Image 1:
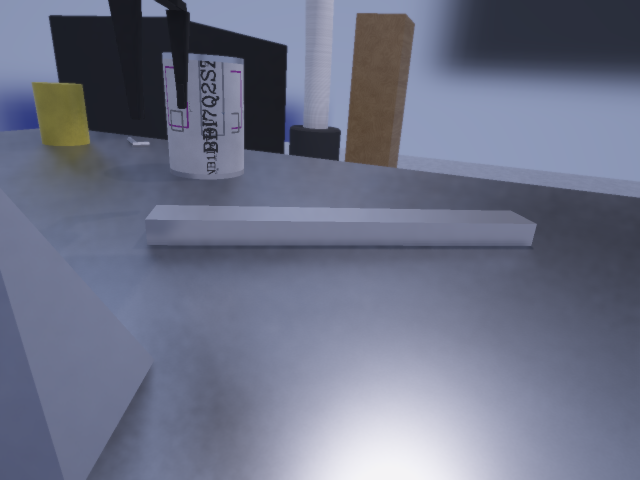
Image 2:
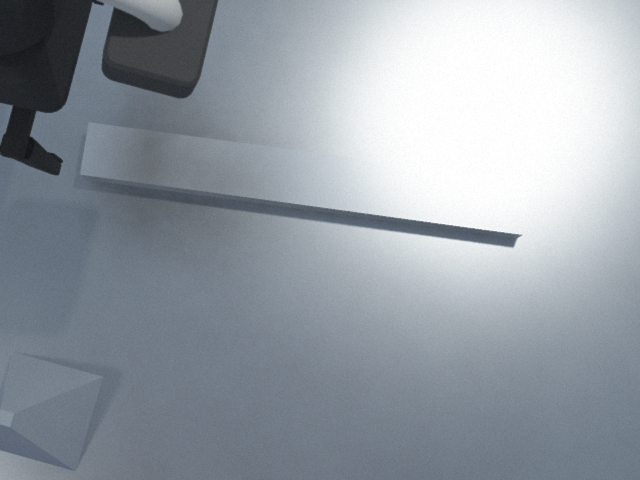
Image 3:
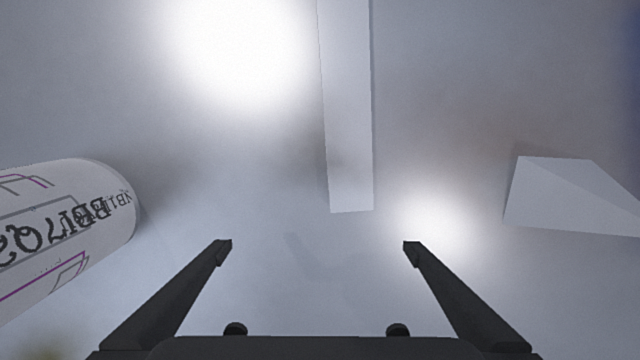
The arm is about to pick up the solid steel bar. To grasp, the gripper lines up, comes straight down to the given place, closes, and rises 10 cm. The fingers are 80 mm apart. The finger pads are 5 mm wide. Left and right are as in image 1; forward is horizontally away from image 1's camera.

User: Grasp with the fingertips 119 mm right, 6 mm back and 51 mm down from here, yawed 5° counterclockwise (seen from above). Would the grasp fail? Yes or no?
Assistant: Yes
